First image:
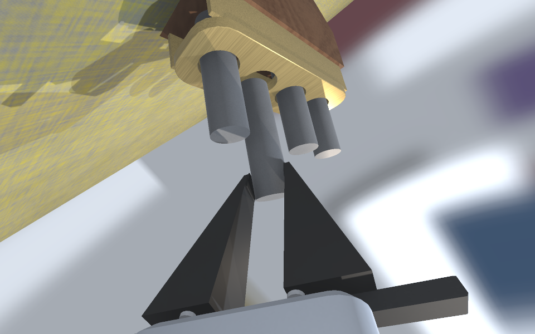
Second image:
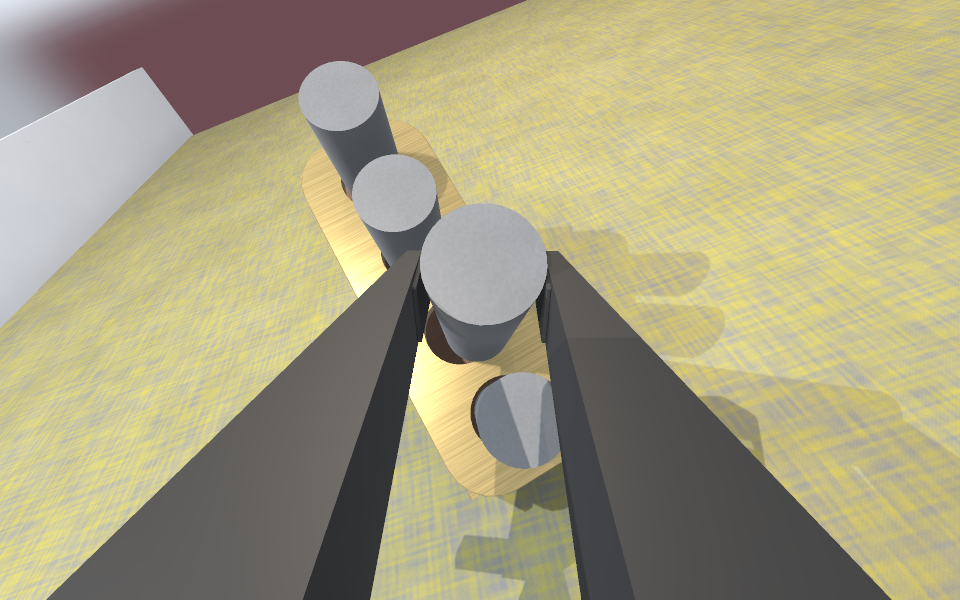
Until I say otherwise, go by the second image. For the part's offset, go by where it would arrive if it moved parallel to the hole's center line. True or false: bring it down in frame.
False
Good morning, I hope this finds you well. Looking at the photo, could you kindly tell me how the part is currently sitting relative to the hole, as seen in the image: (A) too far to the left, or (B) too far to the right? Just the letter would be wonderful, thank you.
B
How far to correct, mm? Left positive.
6.4 mm
